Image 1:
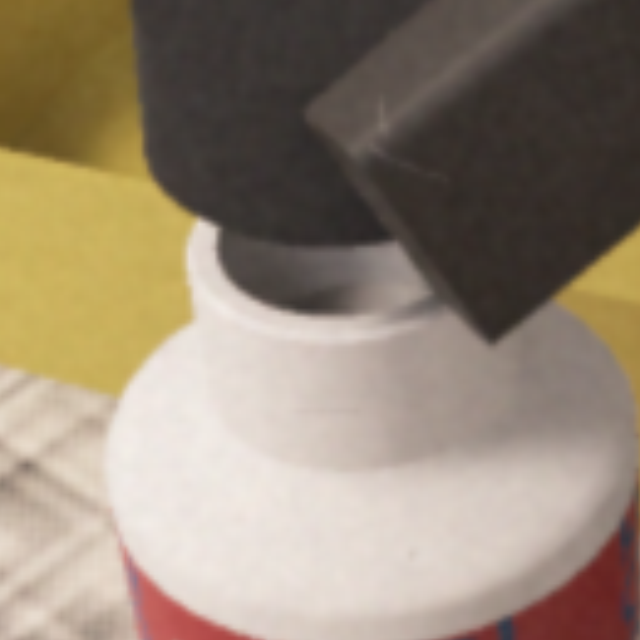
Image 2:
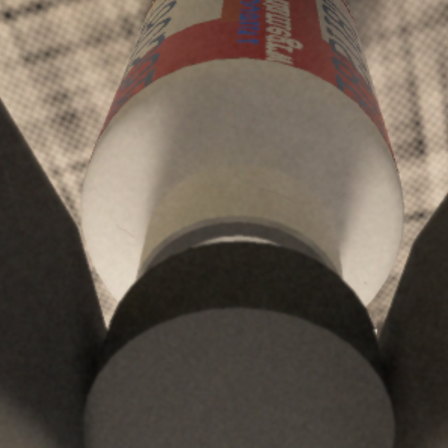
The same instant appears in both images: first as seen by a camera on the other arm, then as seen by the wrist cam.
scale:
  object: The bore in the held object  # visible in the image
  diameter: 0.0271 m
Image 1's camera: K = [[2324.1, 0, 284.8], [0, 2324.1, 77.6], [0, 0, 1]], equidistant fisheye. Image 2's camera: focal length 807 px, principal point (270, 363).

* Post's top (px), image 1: (348, 234)
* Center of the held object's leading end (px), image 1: (340, 138)
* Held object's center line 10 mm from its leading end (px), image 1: (336, 23)
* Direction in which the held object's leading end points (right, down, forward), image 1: [0.05, 0.86, 0.50]
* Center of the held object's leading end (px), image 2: (242, 362)
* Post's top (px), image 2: (239, 313)
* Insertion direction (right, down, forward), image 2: [0.00, -0.63, 0.78]
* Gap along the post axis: 9.4 mm
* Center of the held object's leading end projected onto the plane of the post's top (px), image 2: (243, 313)
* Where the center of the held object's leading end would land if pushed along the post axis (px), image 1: (351, 237)

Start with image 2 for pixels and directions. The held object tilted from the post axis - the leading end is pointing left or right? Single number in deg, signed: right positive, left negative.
-0.1

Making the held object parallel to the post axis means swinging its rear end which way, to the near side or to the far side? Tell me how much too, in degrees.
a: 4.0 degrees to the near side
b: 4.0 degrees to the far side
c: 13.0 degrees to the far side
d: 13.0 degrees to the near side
b

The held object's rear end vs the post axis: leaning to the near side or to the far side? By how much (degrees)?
Near side, 4.0 degrees

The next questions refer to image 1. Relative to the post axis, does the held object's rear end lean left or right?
Right
